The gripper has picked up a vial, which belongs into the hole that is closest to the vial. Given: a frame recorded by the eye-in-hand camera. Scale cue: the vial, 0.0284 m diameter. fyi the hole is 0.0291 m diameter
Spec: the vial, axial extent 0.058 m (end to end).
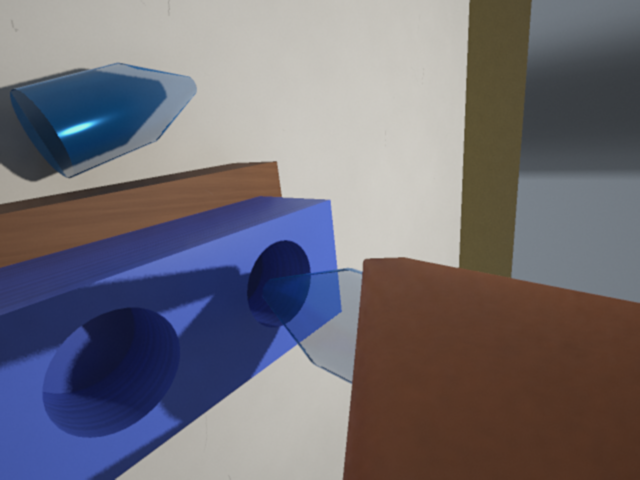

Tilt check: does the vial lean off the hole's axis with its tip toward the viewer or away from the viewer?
Toward
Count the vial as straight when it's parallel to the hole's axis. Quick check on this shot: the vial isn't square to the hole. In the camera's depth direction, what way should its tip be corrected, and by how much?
Away from the camera, 6°
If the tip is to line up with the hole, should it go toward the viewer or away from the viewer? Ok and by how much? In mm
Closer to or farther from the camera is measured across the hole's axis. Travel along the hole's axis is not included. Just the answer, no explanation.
5.1 mm away
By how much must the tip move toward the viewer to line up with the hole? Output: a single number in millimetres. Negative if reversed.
-5.1
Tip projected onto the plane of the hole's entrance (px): [268, 289]
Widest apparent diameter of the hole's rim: 89 px
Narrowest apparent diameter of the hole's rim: 61 px
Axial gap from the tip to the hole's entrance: 0.7 mm
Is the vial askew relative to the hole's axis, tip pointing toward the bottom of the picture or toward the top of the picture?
Up
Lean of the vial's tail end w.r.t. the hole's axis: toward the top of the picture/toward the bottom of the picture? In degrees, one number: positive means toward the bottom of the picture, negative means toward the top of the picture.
5
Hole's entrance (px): [281, 283]
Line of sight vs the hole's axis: 47 degrees
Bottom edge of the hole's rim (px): [269, 327]
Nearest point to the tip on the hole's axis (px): [283, 284]
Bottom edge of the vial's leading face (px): [266, 300]
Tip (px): [270, 289]
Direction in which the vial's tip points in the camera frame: [-0.80, -0.22, 0.55]
